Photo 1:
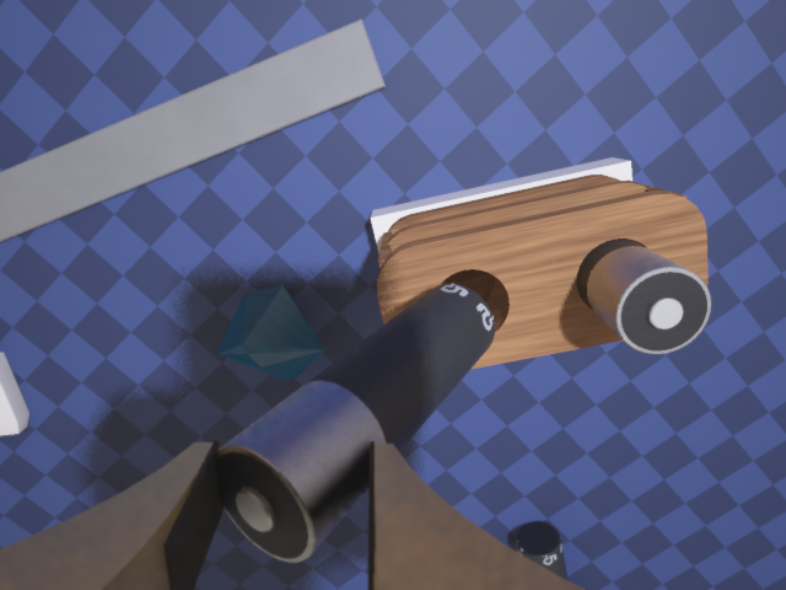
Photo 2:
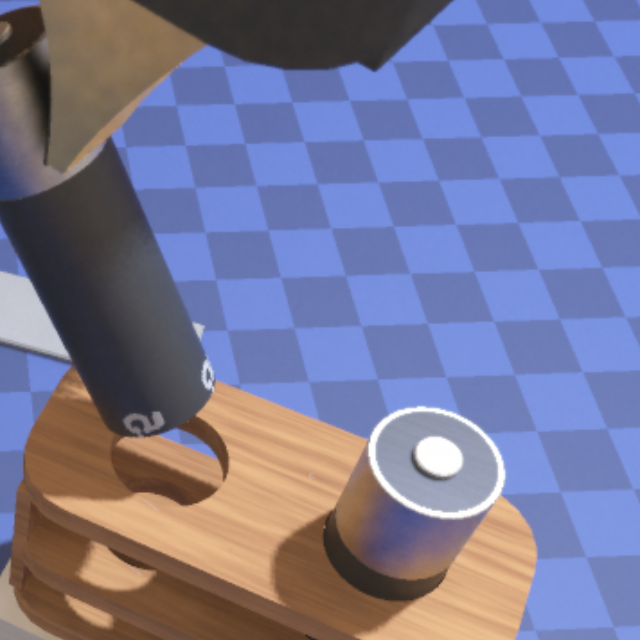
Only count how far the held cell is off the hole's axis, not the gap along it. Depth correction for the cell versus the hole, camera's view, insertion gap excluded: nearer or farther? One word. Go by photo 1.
farther
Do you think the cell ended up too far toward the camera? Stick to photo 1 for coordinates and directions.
Yes
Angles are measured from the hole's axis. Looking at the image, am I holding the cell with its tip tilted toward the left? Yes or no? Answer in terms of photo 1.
No
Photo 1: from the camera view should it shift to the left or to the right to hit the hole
to the right
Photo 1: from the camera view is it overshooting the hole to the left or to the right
to the left
